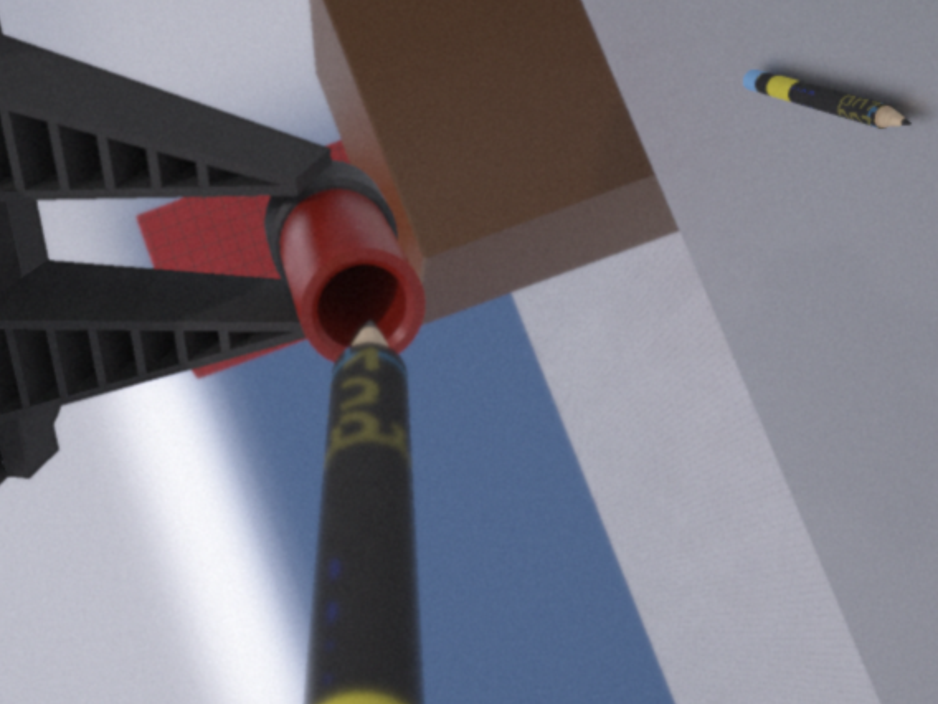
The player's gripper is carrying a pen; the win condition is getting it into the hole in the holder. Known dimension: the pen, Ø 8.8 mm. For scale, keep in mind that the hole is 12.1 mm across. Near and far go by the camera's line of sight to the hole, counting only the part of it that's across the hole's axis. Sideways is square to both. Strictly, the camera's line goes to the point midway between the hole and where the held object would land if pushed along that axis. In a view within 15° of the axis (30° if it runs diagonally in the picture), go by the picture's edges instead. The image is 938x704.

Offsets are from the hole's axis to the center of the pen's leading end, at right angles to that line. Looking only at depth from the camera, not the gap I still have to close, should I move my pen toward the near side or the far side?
Toward the far side.
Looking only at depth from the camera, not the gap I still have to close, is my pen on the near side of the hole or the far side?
It's on the near side.
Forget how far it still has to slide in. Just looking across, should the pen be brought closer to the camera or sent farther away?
farther away
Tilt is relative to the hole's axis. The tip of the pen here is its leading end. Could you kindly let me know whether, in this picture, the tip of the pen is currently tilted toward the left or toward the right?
The tip is tilted toward the right.
